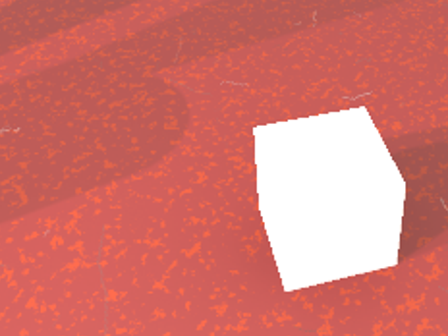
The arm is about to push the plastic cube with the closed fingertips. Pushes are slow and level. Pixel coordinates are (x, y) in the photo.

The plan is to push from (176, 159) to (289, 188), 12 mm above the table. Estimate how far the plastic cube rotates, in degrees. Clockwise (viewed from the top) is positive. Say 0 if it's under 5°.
15
